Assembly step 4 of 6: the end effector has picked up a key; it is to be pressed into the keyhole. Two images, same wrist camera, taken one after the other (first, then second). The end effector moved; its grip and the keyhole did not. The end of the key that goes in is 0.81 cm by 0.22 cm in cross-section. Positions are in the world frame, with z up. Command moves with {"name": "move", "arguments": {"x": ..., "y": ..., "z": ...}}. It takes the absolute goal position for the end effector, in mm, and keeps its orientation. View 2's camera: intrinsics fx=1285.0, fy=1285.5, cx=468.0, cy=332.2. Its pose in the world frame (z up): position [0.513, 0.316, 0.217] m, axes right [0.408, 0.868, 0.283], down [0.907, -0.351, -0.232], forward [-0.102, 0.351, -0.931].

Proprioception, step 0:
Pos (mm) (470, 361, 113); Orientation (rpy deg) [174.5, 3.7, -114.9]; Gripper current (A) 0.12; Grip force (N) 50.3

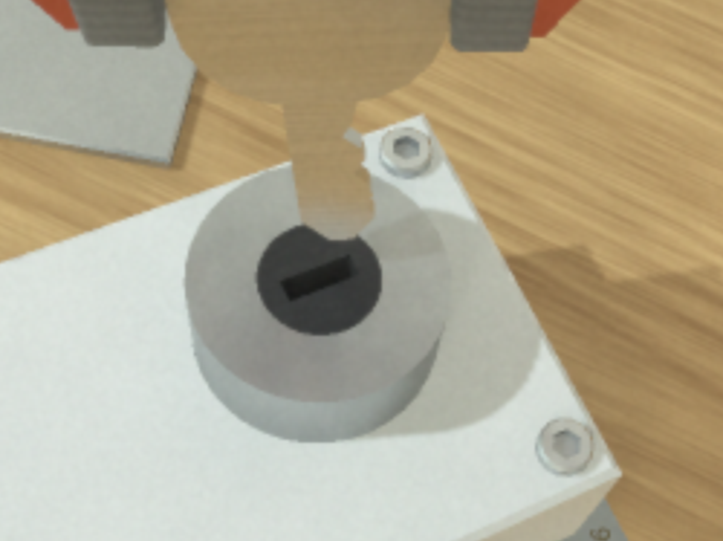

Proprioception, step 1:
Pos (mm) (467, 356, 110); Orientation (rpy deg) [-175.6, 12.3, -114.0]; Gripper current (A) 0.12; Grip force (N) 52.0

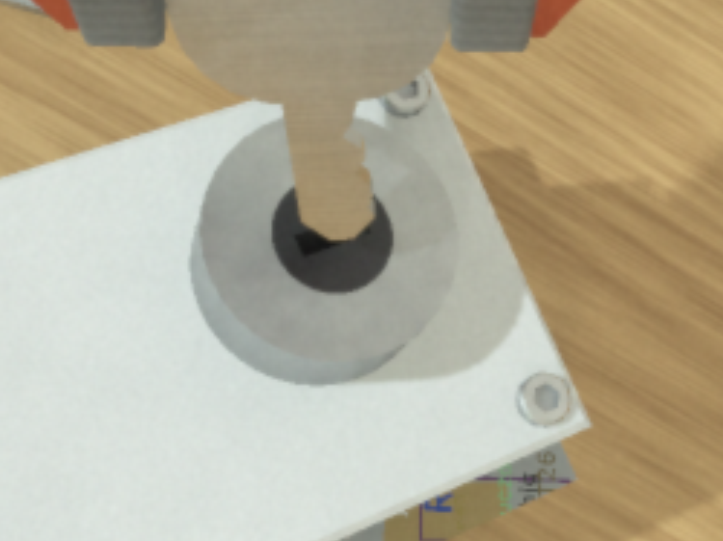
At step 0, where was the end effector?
(470, 361, 113)
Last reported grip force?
52.0 N
